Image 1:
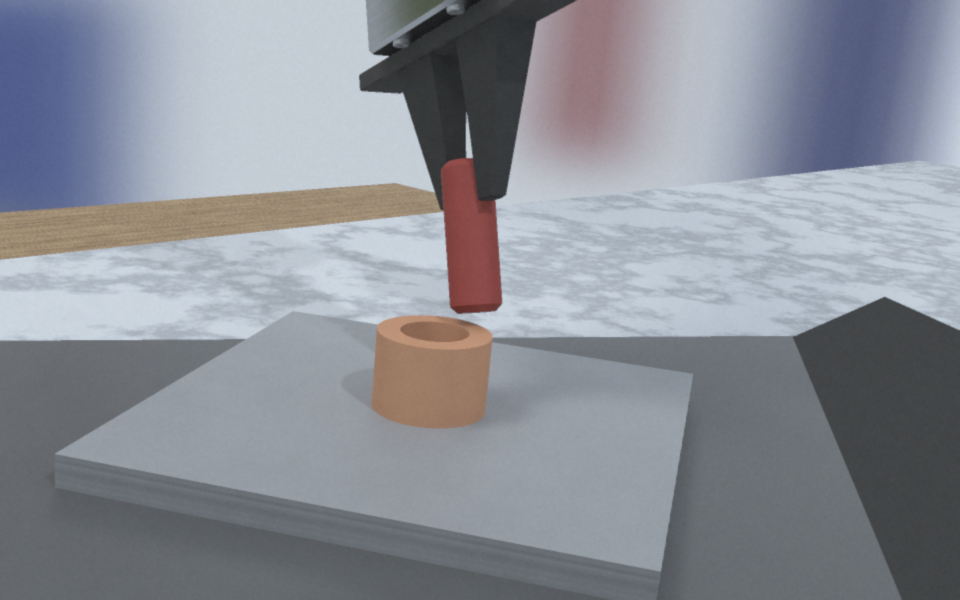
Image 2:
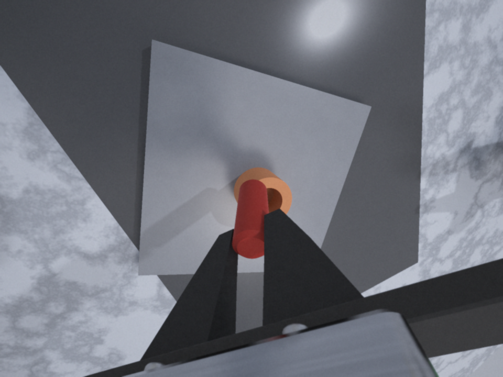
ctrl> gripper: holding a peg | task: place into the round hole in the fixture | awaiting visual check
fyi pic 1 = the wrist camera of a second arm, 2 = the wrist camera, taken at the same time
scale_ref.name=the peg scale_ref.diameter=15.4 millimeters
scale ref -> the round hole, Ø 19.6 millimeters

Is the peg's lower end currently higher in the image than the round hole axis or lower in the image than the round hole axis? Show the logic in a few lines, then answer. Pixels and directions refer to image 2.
Tip at (253, 189), round hole at (267, 202)
Gap along the axis ≈ 3.9 mm
Pushed straight in, it lands at (251, 187)
Its miss has a component of 17.4 px up in the image
Scale that way ≈ 1.55 px/mm
Offset = 17.4 / 1.55 = 11.2 mm
Answer: Higher

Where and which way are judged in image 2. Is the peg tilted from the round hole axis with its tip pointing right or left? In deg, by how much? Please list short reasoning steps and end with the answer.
Tip at (253, 189)
30 mm back along its center line: (252, 224)
If it were straight, that would be at (272, 214)
The difference has a component of 19.1 px left
At about 2.19 px/mm, that's 19.1 / 2.19 = 8.7 mm
Its rear end leans asin(8.7 / 30) = 17° that way, so its tip points right
Answer: Right, 17°

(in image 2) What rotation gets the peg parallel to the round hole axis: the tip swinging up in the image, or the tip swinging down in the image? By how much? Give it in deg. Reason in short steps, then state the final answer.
Tip at (253, 189)
30 mm back along its center line: (252, 224)
If it were straight, that would be at (272, 214)
The difference has a component of 9.6 px down in the image
At about 2.01 px/mm, that's 9.6 / 2.01 = 4.8 mm
Its rear end leans asin(4.8 / 30) = 9° that way, so its tip points up in the image
Answer: Down, 9°

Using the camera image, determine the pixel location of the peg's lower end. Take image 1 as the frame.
(476, 312)

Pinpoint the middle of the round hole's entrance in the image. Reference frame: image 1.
(434, 331)

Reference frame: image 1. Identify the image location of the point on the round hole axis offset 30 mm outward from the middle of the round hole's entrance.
(443, 227)

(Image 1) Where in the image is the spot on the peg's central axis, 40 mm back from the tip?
(467, 175)

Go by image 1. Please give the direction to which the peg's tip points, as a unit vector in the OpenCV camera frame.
[0.07, 1.00, -0.03]

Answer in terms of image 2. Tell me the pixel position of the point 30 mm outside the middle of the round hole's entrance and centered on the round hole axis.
(288, 228)

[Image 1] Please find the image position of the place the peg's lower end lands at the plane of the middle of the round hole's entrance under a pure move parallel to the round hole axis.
(475, 325)
